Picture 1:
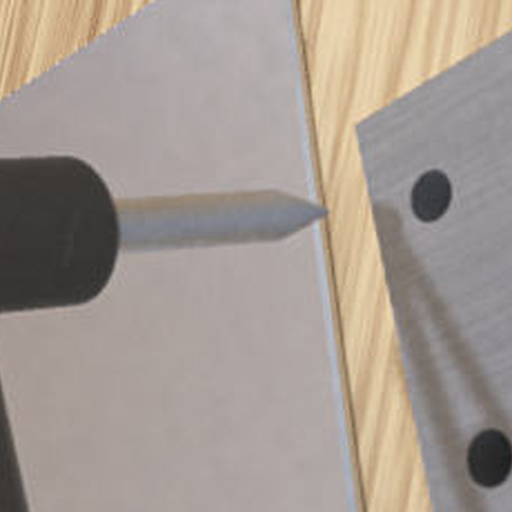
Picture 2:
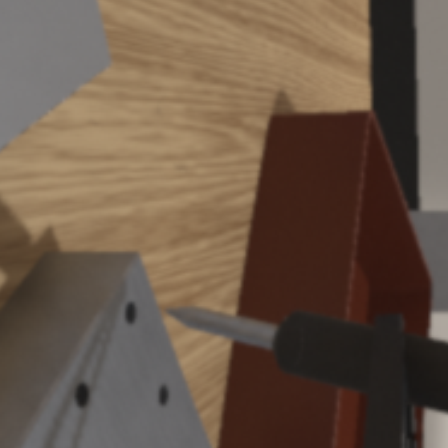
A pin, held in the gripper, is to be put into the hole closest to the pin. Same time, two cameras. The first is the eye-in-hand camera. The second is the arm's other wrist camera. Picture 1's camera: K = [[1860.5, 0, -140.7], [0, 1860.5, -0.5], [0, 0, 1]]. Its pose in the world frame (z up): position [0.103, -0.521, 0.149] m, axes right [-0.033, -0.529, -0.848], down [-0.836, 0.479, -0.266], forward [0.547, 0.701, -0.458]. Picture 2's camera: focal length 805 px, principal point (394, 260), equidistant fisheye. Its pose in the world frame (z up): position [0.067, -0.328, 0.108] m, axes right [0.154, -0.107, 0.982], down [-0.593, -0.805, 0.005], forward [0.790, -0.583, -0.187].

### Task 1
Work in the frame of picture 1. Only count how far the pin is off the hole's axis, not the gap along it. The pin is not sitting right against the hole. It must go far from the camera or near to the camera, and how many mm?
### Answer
Near to the camera, by 1.1 mm.
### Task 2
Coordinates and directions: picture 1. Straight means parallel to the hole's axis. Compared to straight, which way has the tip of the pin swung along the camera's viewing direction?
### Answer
Away from the camera
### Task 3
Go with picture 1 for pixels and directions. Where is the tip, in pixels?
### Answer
(326, 211)
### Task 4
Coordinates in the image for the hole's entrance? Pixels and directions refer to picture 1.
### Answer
(431, 196)
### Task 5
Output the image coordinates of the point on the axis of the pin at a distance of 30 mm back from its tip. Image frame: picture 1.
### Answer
(67, 230)
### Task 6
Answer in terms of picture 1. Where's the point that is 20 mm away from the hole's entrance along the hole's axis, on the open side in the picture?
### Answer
(262, 144)
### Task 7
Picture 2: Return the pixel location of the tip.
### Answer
(165, 310)
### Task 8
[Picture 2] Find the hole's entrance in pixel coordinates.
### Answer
(130, 313)
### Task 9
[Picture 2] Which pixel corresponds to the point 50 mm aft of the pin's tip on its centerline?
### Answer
(395, 365)
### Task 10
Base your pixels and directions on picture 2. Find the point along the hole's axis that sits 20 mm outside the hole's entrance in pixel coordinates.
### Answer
(219, 316)
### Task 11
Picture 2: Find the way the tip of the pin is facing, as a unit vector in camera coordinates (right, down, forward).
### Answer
[-0.90, -0.16, 0.41]
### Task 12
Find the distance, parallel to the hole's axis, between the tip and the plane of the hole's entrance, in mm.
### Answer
10.2 mm
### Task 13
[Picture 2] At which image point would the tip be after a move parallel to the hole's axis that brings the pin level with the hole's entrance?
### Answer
(121, 308)
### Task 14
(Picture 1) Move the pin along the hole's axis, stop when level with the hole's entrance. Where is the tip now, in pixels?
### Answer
(410, 235)
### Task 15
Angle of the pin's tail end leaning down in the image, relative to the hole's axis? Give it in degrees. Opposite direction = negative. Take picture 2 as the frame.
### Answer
10
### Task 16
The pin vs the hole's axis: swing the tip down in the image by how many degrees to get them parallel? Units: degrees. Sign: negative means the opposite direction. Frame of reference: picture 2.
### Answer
10
